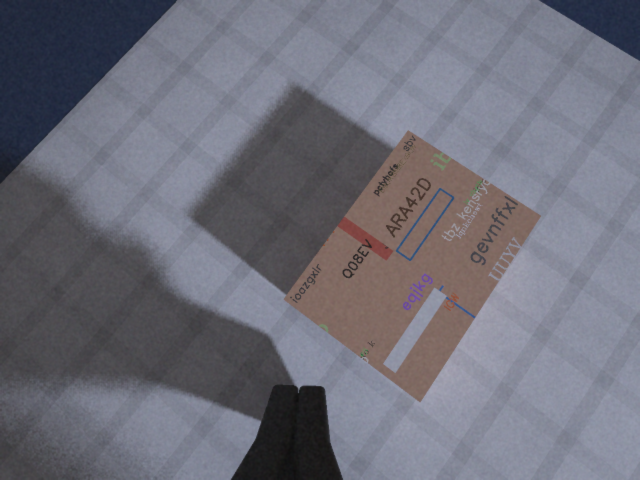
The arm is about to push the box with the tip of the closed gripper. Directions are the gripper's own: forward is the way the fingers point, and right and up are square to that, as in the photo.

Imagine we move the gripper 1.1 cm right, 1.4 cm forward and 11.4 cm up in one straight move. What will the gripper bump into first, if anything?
The box

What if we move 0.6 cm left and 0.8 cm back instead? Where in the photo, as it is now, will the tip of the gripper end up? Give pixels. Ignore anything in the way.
(279, 430)

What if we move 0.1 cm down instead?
(299, 412)
